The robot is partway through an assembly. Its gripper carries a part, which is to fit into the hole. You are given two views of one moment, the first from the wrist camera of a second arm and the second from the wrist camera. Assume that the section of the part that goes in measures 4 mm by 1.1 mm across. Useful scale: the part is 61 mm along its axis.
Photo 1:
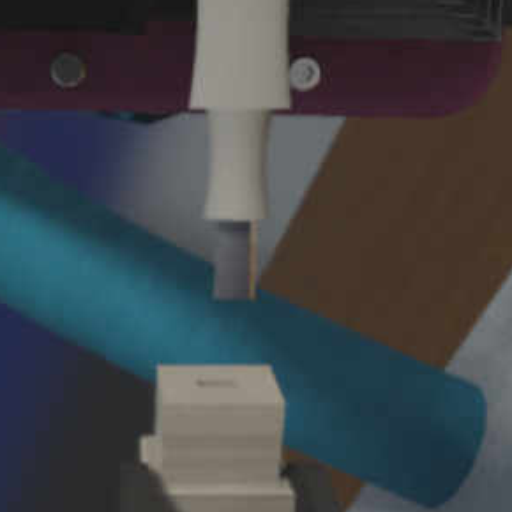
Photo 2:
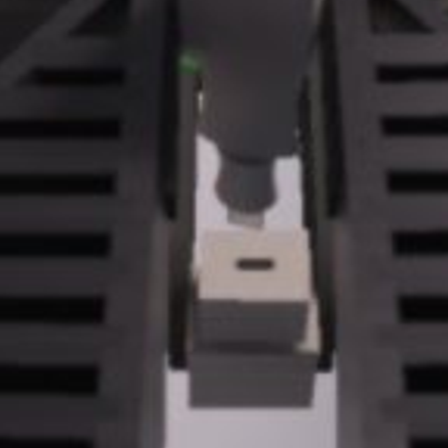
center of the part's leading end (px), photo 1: (233, 298)
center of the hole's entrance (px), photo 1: (218, 383)
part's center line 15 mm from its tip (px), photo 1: (238, 149)
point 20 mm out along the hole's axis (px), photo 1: (229, 196)
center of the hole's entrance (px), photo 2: (254, 264)
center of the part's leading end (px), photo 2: (245, 223)
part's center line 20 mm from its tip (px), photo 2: (248, 134)
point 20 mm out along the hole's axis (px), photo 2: (258, 154)
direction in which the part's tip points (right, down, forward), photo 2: [0.08, 0.48, 0.87]
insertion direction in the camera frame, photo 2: [0.07, 0.63, 0.77]
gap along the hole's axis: 9.1 mm
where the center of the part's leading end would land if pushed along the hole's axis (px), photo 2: (244, 270)
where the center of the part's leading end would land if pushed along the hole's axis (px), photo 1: (229, 380)
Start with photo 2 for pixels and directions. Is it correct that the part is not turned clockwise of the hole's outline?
No
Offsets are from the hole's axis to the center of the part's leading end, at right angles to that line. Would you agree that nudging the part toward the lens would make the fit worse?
Yes
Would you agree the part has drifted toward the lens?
Yes
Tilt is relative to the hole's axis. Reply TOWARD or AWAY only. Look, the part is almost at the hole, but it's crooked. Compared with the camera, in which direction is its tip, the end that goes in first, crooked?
AWAY
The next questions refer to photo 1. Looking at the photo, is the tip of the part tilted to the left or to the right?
To the right.
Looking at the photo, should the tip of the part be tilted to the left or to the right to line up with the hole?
To the left.
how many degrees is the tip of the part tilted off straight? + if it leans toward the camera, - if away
+10°
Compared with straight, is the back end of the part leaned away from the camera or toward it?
Away from the camera
